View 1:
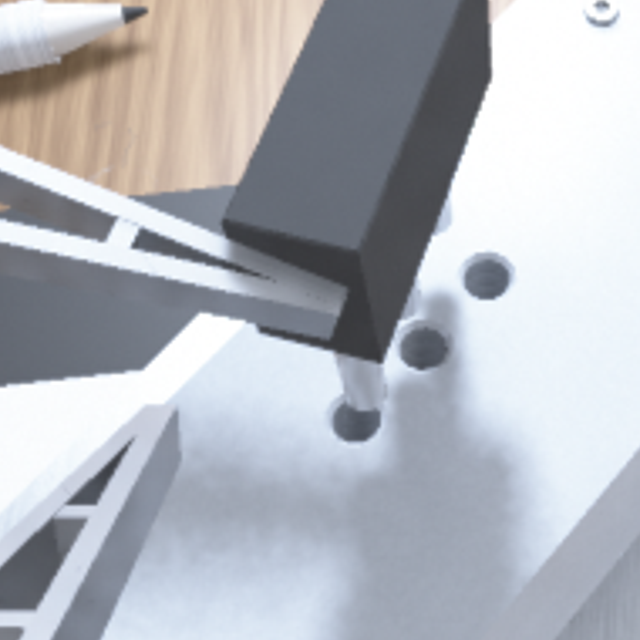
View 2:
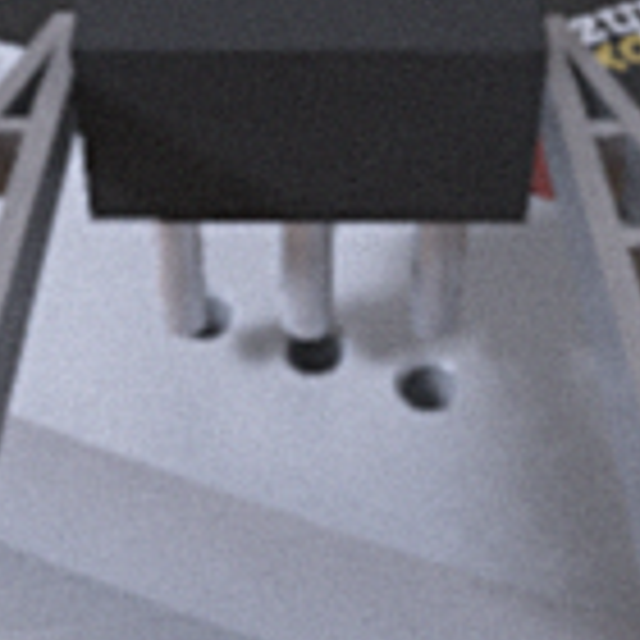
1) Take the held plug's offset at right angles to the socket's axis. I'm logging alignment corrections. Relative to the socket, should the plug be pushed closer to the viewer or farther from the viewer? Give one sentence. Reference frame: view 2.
It should be pushed farther from the viewer.

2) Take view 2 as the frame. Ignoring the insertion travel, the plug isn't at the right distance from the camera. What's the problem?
It's too close to the camera.

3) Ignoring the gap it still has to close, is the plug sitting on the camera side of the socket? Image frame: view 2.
Yes

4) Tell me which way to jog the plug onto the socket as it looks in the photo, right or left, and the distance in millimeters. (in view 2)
Right, 0.8 millimeters

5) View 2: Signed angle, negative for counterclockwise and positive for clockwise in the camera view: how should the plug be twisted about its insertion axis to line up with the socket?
21.7°
